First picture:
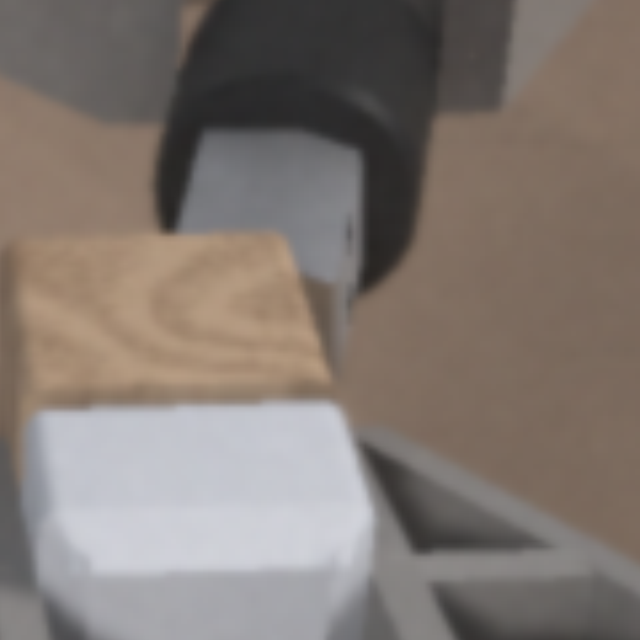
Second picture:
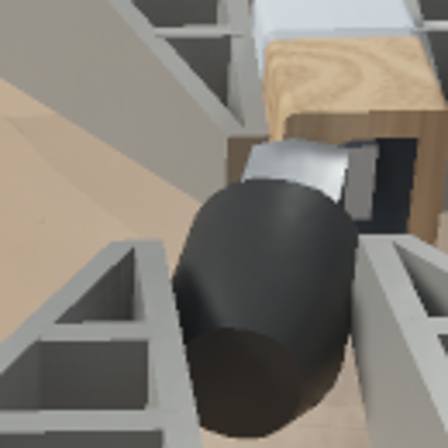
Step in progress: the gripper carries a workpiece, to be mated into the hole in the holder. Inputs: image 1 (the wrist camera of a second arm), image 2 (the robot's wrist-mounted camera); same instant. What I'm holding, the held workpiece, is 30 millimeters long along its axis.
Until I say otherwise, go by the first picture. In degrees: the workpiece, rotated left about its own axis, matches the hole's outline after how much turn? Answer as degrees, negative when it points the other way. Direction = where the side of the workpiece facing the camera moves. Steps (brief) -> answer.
Across its leading end, its midline runs from [174, 332] to [337, 334]
Matched to the hole, that would run from [174, 326] to [337, 341]
So it's rolled about 5° left
So: -5
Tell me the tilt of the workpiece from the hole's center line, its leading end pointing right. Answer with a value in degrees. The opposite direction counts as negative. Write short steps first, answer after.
Leading end at [255, 333]
30 mm back along its center line: [321, 31]
If it were straight, that would be at [177, 58]
The difference has a component of 145.8 px right
At about 19.38 px/mm, that's 145.8 / 19.38 = 7.5 mm
Its rear end leans asin(7.5 / 30) = 14° that way, so its leading end points left
So: -14
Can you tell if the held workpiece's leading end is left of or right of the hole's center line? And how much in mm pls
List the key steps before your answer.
Leading end at [255, 333], hole at [137, 369]
Gap along the axis ≈ 1.1 mm
Pushed straight in, it lands at [258, 345]
Its miss has a component of 123.7 px right
Scale that way ≈ 22.55 px/mm
Offset = 123.7 / 22.55 = 5.5 mm
So: 5.5 mm right
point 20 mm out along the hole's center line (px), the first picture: [94, 172]
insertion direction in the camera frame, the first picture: [-0.01, 0.60, -0.80]
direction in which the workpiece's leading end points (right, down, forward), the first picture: [-0.25, 0.63, -0.74]
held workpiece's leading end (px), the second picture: [294, 184]
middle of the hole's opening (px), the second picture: [361, 188]
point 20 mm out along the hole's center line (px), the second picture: [404, 329]
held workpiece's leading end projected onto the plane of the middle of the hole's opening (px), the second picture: [293, 177]
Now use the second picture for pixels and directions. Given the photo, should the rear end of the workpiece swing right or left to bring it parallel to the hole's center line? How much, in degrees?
12 deg right
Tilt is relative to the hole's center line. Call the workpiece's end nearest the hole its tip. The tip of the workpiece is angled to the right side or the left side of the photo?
It is angled to the right side.
